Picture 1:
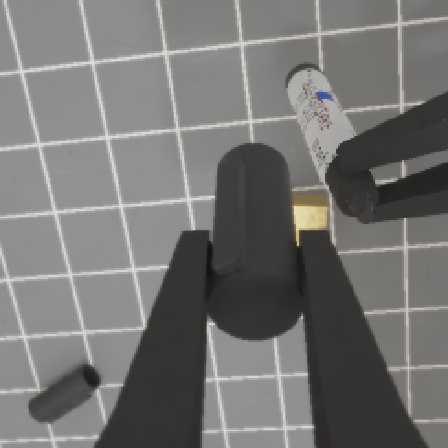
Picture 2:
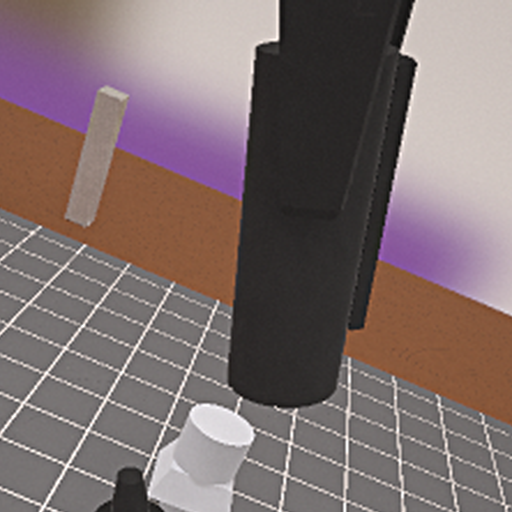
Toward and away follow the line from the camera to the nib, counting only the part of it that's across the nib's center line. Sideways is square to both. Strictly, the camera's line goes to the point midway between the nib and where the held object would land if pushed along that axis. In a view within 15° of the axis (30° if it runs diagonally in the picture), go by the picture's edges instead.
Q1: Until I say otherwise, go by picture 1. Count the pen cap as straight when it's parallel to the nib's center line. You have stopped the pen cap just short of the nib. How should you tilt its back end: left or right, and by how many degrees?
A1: Right, 6°

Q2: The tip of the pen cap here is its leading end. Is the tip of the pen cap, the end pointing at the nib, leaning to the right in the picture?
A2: Yes

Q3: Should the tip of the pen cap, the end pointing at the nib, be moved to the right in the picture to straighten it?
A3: No

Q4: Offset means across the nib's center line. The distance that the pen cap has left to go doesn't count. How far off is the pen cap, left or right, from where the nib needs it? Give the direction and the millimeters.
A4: 22.9 mm left

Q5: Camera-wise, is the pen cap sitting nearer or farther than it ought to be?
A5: nearer

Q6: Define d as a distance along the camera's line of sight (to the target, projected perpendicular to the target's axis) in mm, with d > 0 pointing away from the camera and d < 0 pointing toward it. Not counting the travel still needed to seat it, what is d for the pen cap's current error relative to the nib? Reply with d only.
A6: -23.7

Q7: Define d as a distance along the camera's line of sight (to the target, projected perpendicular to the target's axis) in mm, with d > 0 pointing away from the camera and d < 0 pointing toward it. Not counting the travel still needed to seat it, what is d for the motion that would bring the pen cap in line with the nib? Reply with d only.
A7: 23.7
